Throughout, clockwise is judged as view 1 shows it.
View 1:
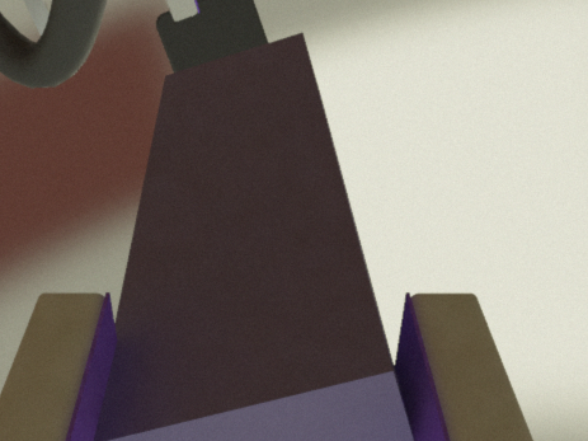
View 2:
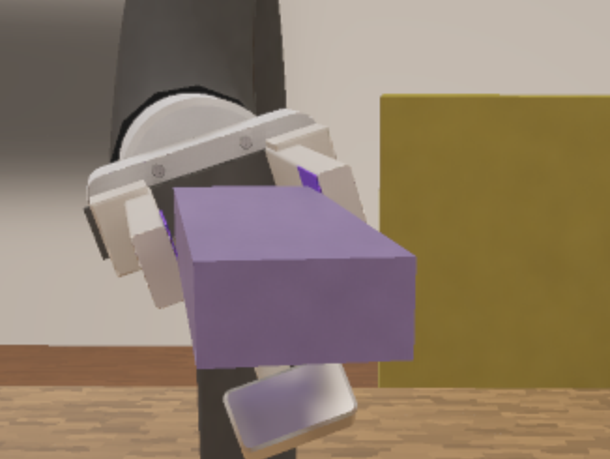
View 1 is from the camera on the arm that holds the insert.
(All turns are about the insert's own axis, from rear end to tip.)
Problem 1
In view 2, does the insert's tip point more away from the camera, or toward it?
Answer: toward

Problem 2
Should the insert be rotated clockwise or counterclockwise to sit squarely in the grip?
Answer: clockwise

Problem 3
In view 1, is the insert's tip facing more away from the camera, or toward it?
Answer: away

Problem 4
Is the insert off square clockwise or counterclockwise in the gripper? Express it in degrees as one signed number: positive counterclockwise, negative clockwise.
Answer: +18
